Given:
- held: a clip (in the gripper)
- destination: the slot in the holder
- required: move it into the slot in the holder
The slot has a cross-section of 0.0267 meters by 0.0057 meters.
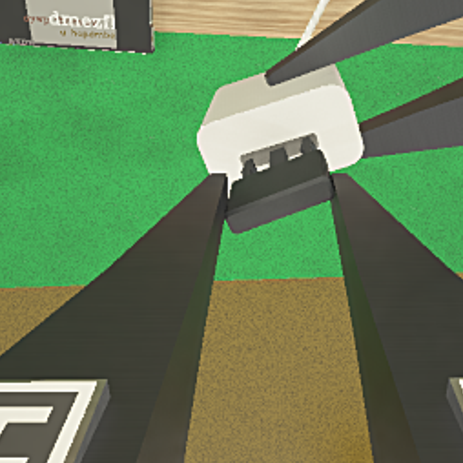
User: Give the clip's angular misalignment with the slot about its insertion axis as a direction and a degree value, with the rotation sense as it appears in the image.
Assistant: anticlockwise 4 deg

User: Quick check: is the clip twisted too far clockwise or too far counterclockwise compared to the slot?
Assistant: counterclockwise

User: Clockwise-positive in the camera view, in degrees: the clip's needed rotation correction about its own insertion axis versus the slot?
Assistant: 4°

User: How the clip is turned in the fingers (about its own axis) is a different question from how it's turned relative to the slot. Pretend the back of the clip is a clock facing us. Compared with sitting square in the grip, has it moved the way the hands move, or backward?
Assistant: It has moved backward, 23°.

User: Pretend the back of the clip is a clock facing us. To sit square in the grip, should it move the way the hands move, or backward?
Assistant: It should move the way the hands move, 23°.

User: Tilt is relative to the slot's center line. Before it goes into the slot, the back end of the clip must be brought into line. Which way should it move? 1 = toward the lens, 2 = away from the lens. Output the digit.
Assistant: 2

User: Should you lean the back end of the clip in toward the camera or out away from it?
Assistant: away

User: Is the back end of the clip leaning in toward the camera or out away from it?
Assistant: toward
